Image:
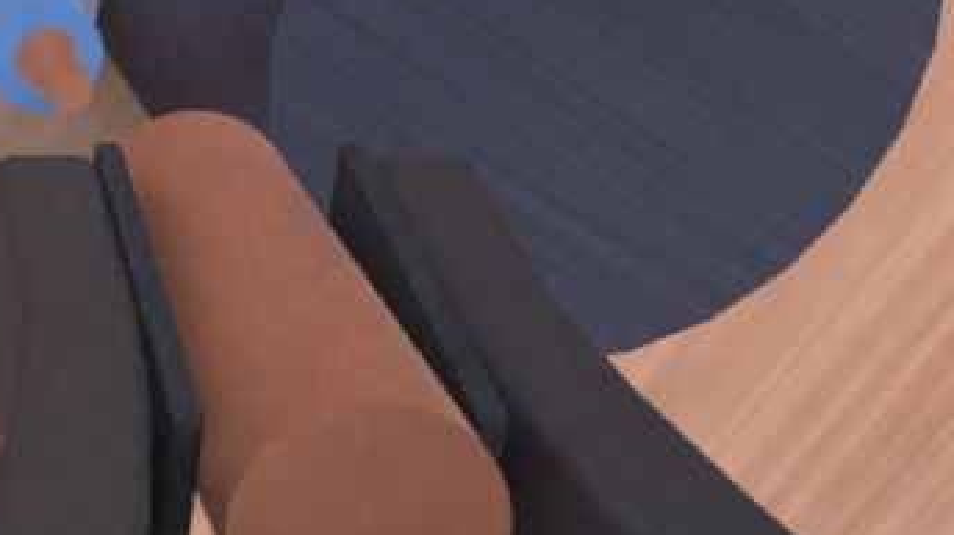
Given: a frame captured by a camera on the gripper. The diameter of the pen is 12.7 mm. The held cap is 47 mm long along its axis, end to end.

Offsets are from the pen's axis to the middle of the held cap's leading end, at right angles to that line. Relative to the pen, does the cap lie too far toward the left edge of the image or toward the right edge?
It lies too far toward the right edge.
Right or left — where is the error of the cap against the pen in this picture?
Right
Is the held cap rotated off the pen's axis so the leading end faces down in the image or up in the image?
down
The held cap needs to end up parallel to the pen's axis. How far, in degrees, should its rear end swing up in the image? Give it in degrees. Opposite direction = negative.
-4.3
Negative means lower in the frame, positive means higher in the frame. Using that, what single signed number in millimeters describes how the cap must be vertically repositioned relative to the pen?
-1.7 mm
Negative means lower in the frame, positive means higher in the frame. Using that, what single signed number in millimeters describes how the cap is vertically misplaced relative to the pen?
+1.7 mm
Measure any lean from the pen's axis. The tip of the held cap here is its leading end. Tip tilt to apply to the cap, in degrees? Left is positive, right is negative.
+9.1°
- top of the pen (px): (72, 92)
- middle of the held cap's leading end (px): (190, 203)
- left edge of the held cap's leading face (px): (90, 204)
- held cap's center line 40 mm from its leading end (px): (333, 469)
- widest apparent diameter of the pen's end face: 41 px
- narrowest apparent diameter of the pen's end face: 36 px
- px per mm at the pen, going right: 10.4
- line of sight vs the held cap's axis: 25.8°
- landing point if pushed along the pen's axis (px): (87, 75)
